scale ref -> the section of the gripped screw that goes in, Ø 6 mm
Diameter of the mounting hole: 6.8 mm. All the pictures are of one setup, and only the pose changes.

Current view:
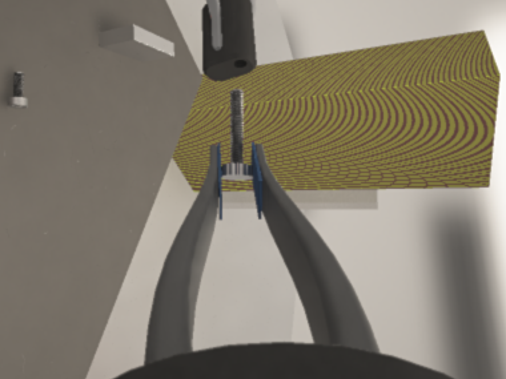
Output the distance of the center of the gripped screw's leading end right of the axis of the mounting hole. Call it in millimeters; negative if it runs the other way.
-2.4
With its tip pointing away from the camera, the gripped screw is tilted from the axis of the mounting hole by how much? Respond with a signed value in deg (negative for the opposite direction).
-11
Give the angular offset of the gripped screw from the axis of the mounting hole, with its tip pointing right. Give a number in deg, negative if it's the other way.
3
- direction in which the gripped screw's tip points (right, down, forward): [0.03, -0.95, 0.30]

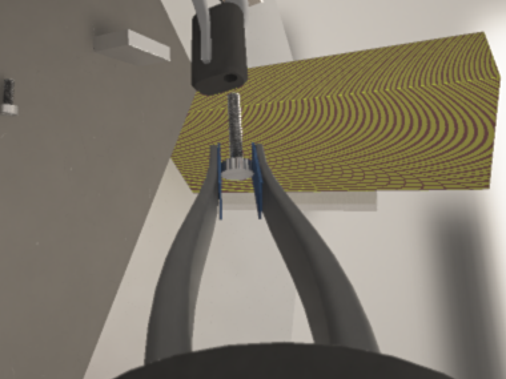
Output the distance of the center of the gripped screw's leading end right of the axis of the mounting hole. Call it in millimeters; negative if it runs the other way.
1.1
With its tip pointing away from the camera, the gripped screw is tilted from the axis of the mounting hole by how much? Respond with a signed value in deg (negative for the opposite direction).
0
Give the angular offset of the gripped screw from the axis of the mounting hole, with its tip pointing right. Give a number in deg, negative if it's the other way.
0
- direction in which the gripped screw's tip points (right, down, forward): [0.00, -0.88, 0.48]

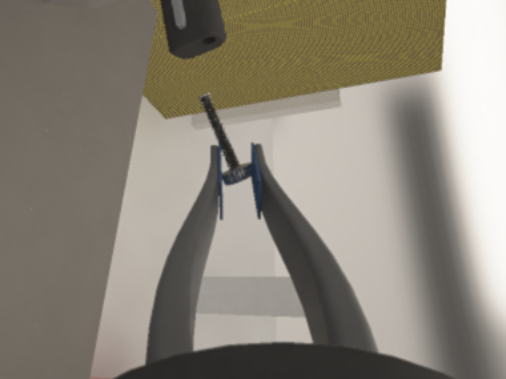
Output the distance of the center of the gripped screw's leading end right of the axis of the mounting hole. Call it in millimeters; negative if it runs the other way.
-7.3
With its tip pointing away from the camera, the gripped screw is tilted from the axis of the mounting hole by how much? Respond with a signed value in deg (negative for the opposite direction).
-17
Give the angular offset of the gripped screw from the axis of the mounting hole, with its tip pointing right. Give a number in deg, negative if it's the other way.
-12
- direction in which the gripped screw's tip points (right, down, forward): [-0.40, -0.92, 0.01]
